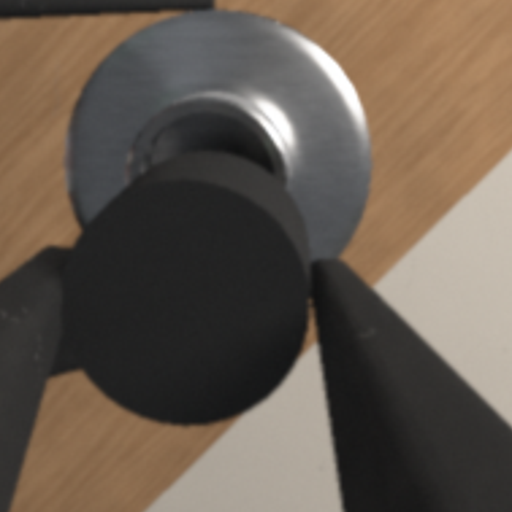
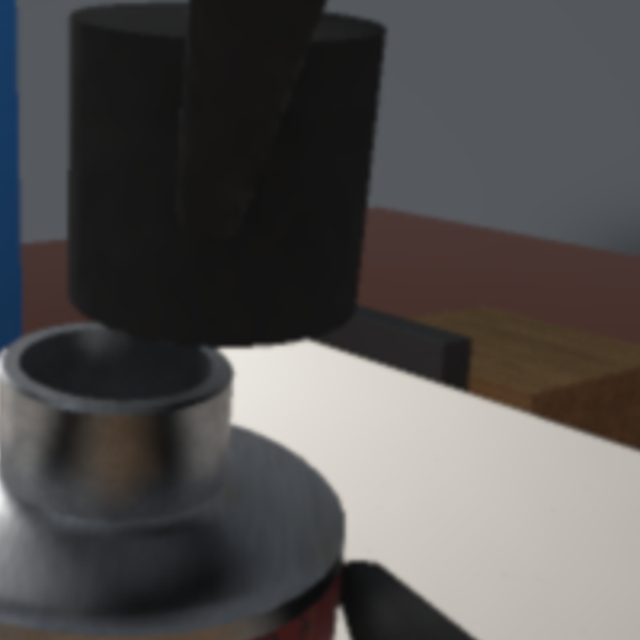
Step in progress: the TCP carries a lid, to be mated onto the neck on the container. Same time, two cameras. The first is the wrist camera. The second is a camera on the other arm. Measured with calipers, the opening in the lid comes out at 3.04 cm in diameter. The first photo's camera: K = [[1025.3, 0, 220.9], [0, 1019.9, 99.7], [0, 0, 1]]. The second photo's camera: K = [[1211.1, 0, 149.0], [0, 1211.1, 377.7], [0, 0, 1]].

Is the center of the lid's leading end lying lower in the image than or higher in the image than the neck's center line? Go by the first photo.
Lower
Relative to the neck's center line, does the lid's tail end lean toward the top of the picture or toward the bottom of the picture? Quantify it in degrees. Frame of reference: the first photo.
0°
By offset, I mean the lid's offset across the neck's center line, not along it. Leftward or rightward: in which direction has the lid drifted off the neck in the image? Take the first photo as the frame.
Rightward
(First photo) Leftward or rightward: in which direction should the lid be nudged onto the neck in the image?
Leftward
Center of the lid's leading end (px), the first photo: (206, 252)
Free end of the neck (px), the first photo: (207, 179)
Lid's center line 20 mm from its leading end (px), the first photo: (193, 282)
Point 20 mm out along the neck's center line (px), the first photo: (195, 199)
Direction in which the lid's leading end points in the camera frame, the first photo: [0.08, -0.07, 0.99]
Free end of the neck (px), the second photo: (116, 361)
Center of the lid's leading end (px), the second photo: (210, 296)
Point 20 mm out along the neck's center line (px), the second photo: (121, 199)
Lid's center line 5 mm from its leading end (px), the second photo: (213, 255)
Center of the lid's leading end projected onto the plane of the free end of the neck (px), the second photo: (206, 364)
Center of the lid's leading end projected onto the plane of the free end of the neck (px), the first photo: (211, 241)
